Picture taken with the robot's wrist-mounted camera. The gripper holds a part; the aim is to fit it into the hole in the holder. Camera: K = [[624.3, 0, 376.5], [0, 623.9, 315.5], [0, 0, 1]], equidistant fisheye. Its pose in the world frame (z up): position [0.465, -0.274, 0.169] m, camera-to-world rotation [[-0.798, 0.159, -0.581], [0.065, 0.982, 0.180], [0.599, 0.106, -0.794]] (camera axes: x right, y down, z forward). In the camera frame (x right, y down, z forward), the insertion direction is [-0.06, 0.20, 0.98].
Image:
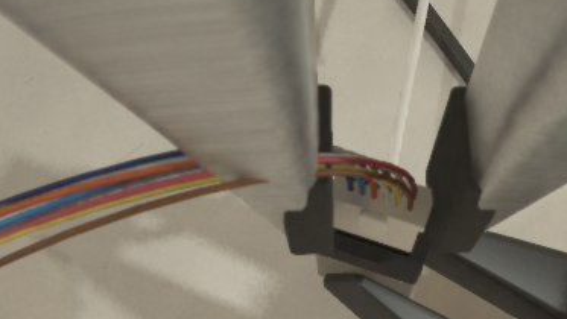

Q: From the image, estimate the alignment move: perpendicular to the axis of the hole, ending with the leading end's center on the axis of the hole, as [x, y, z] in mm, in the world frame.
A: [-0.4, -0.9, -0.2]
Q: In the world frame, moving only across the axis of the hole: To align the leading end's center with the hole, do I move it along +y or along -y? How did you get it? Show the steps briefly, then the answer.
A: Move right ≈ 0.0 mm, along [-0.78, 0.22, 0.59]
Move farther from the camera ≈ 1.0 mm, along [-0.40, -0.90, -0.18]
y: 0.0 × 0.22 + 1.0 × -0.9 = -0.9 mm
Answer: -y
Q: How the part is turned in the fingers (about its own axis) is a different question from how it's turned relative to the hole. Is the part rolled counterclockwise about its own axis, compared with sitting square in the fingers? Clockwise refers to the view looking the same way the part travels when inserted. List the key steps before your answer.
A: Across its leading end, its midline runs from [338, 211] to [415, 237]
Square in the fingers, that would run from [335, 224] to [417, 224]
So it's rolled about 20° clockwise
Answer: no
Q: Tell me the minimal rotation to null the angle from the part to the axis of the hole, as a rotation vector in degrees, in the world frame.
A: [0, 0, 0]
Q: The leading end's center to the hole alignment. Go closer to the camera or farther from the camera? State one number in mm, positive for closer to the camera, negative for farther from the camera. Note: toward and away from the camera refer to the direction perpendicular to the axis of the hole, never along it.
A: -1.0
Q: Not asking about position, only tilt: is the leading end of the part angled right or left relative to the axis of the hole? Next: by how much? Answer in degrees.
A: 0°
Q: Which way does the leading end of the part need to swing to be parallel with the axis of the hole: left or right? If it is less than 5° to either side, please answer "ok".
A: ok
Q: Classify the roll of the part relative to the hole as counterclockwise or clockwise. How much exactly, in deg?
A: 0°
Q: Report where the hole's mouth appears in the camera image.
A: [376, 228]
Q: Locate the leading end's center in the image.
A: [376, 224]
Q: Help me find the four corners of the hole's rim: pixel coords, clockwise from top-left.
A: [344, 200], [419, 225], [409, 257], [332, 232]
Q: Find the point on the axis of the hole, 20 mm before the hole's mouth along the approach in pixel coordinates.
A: [383, 187]
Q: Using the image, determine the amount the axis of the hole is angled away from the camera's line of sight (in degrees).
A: 20°
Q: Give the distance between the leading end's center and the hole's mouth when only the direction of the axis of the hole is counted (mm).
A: 5.1 mm
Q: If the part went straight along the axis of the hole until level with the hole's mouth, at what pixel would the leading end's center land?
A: [375, 233]
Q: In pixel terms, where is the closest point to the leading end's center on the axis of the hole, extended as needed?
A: [377, 219]
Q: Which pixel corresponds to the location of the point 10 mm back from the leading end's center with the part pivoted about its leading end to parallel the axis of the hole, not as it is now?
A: [380, 203]
